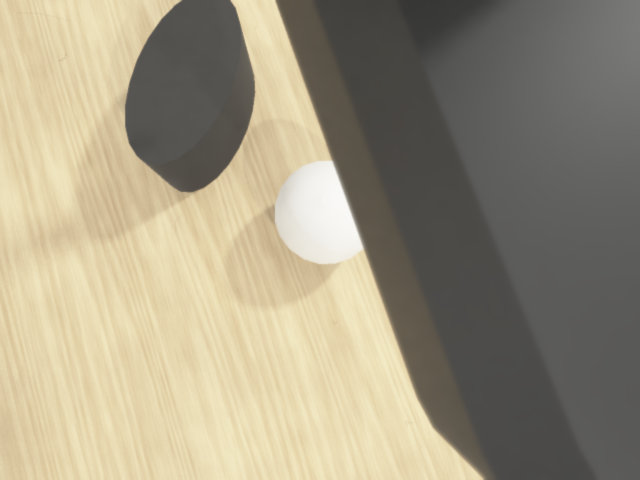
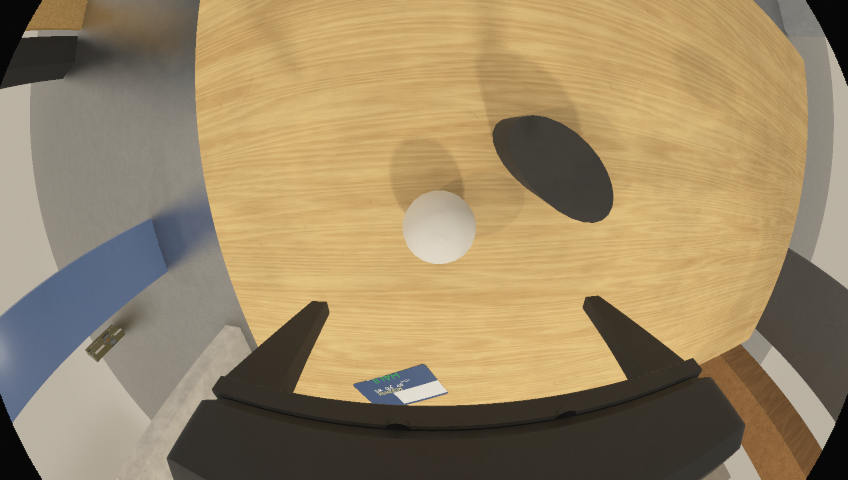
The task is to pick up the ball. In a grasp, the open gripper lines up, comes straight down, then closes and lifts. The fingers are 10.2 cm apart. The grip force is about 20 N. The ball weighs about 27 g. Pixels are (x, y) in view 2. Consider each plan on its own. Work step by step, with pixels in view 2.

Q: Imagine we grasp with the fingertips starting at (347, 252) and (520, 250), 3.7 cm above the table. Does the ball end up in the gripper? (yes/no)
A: Way in: clear.
The fingers overlap it by 0.6 cm from their tips.
They meet a corner or a slope.
That's too steep for friction to hold.
Answer: no

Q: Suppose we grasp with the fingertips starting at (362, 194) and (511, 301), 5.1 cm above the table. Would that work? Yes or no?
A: Way in: clear.
Between the pads: nothing. They close 0.6 cm short of it.
Answer: No

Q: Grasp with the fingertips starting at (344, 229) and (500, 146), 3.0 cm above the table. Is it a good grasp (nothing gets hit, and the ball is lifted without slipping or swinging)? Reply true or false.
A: Way in: a finger hits the oval plastic block at (511, 139).
Answer: false
